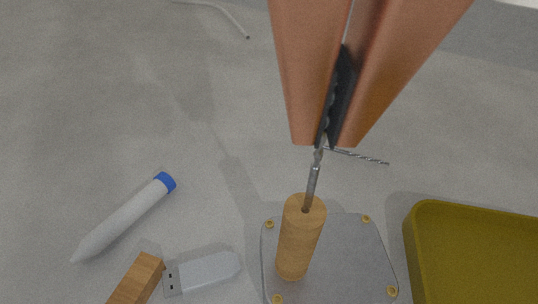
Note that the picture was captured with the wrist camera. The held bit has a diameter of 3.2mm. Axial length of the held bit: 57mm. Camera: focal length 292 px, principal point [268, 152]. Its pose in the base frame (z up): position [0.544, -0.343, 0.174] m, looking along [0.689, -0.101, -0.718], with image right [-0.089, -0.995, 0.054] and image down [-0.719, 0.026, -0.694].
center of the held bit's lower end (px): [307, 205]
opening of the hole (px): [305, 209]
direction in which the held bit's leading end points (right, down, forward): [-0.01, 0.65, 0.76]
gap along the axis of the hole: 1.5 mm
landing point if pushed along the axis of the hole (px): [306, 207]
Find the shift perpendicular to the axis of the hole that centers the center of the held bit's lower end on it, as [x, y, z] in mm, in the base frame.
[-0.9, 0.7, 0.0]
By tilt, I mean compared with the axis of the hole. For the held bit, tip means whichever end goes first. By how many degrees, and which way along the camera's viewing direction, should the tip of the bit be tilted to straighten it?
4° toward the camera
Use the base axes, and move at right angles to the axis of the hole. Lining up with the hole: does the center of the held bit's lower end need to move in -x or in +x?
-x
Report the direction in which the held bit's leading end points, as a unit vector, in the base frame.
[0.06, -0.05, -1.00]
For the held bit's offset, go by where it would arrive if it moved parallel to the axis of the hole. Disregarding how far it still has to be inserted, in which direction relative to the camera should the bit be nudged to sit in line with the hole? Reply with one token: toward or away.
toward
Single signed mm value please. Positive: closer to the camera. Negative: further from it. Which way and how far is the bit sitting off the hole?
-1.2
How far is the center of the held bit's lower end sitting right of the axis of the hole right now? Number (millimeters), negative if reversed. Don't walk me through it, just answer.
0.3
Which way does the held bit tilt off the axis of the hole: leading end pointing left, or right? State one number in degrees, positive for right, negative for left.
2
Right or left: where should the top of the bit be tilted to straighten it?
right
